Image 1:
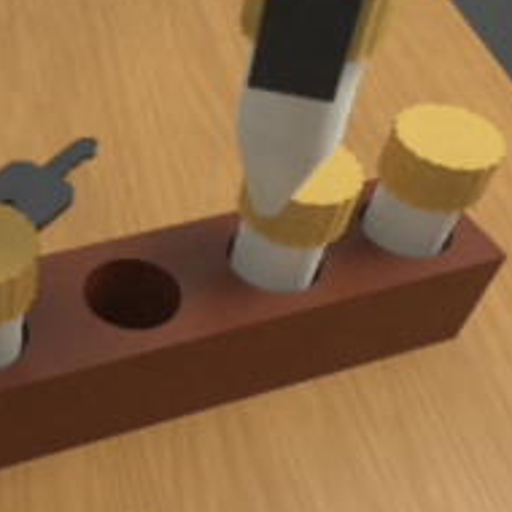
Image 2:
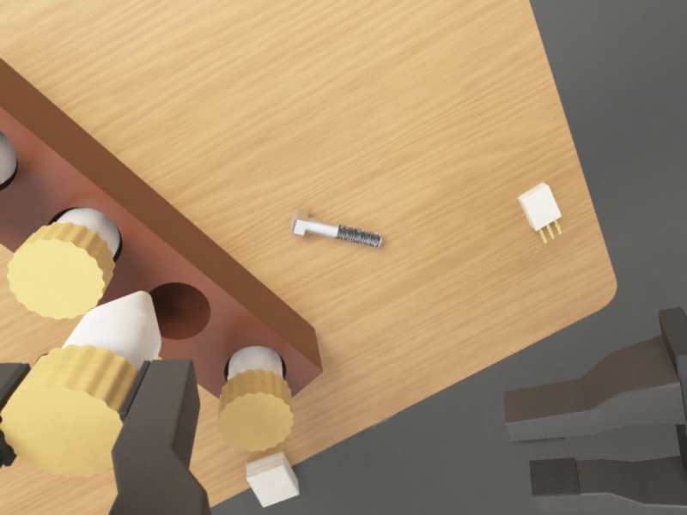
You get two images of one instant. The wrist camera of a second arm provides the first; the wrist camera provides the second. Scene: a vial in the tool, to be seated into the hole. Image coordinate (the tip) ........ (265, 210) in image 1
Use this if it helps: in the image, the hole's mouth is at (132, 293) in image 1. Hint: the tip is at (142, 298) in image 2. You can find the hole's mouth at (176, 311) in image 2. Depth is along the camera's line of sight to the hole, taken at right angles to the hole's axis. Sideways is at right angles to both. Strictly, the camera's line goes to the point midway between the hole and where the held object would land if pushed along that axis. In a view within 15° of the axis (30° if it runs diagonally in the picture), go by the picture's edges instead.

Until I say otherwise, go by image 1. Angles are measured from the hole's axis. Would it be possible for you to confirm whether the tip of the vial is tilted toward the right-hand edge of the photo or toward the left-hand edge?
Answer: It is tilted toward the right-hand edge.

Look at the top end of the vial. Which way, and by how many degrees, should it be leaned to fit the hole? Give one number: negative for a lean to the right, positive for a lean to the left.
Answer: -3°

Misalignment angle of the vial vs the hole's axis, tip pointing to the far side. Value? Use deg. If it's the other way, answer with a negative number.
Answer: -8

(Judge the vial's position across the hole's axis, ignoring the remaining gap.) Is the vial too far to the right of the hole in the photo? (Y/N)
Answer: Y

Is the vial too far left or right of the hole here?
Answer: right
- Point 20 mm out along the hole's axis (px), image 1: (145, 226)
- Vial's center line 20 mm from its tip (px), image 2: (116, 344)
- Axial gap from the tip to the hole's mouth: 30.6 mm
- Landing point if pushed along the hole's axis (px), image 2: (160, 252)
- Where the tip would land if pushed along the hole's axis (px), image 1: (231, 314)

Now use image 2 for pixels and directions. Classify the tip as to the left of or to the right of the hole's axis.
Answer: Left
